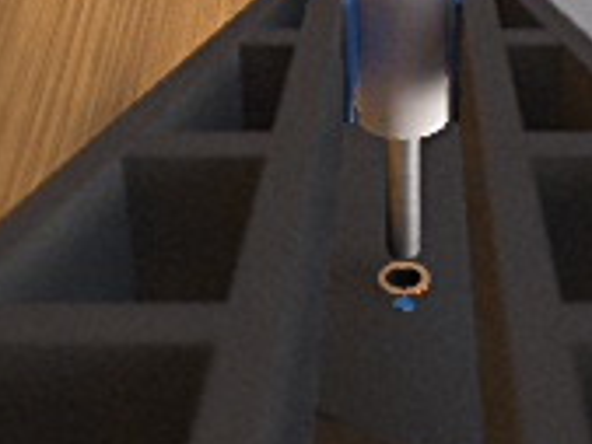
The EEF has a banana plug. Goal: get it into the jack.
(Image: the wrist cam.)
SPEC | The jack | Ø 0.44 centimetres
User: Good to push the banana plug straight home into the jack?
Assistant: Yes. It's lined up and straight, so slide it straight in.

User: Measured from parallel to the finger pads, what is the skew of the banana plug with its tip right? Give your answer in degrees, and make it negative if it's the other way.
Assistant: 0

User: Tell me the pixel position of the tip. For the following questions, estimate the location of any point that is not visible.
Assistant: [402, 252]

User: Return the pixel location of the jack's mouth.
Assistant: [403, 278]

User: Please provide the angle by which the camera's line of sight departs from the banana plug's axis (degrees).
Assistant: 54 deg

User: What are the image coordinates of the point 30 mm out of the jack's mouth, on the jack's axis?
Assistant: [403, 47]

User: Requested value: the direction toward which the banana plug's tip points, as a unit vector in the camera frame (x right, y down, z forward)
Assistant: [0.00, 0.93, 0.36]

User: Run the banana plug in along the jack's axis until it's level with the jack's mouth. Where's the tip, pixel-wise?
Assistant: [403, 277]

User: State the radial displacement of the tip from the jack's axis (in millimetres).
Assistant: 0 mm

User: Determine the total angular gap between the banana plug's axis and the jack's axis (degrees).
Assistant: 0 deg
